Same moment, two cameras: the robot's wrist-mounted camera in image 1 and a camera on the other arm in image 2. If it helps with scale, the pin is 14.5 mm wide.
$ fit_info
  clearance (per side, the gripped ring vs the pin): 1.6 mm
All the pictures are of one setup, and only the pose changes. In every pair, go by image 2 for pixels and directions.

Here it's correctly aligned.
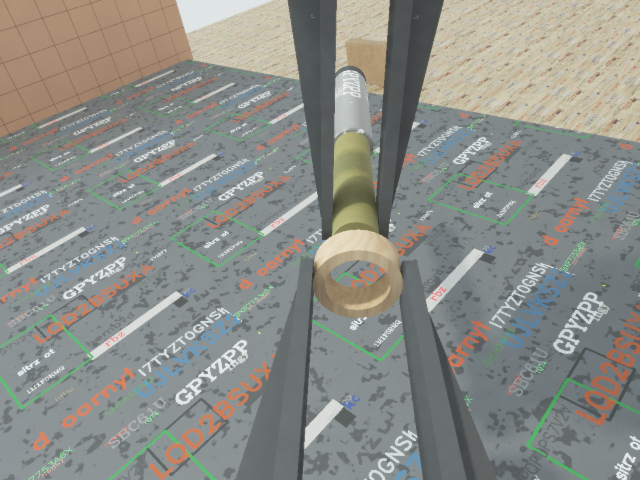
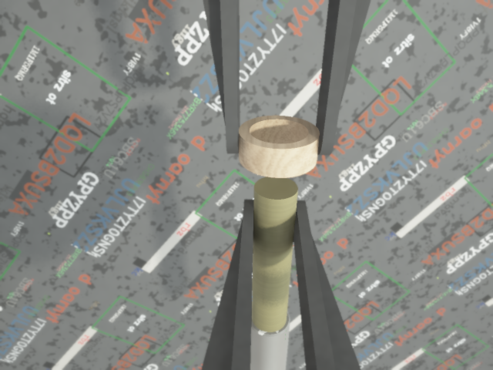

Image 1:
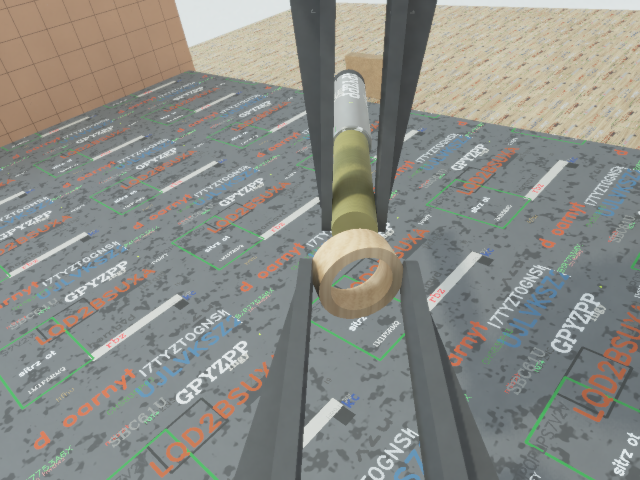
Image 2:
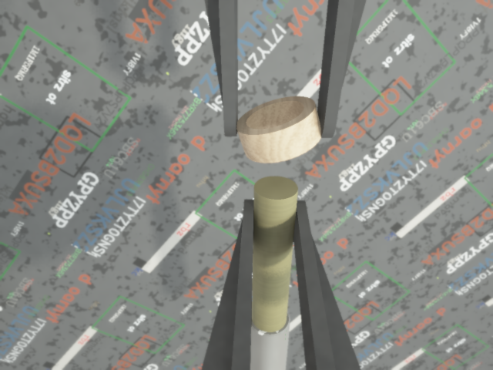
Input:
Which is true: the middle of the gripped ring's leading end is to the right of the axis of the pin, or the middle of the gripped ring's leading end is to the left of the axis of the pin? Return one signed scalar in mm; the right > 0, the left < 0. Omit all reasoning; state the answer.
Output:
+1.4

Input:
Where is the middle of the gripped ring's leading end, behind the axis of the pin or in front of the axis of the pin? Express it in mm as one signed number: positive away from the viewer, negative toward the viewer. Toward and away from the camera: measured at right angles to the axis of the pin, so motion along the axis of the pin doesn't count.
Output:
+0.8

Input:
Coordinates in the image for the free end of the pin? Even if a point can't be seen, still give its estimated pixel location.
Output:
[275, 187]
